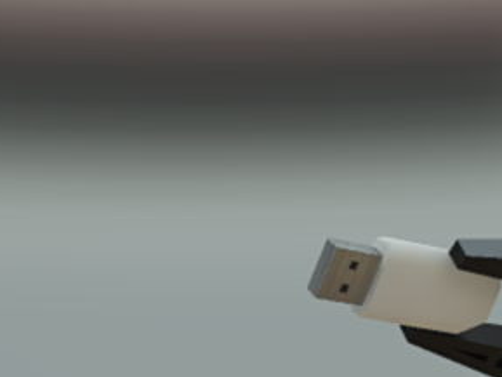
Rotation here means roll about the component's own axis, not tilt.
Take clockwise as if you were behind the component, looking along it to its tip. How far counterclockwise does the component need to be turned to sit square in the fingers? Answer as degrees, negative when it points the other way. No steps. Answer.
15
